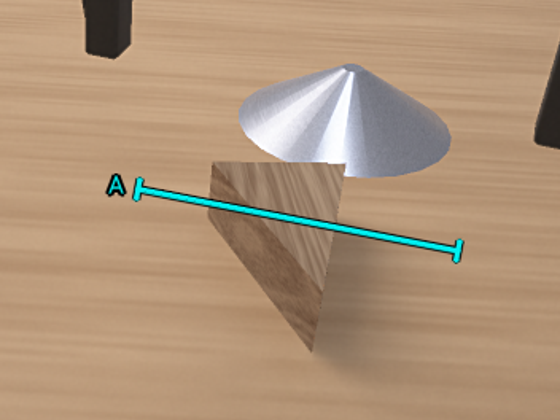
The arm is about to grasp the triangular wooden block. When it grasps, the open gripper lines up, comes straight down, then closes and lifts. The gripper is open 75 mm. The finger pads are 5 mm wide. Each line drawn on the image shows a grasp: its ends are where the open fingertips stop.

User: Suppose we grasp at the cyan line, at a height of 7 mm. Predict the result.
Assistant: It's held firmly, and lifts cleanly.
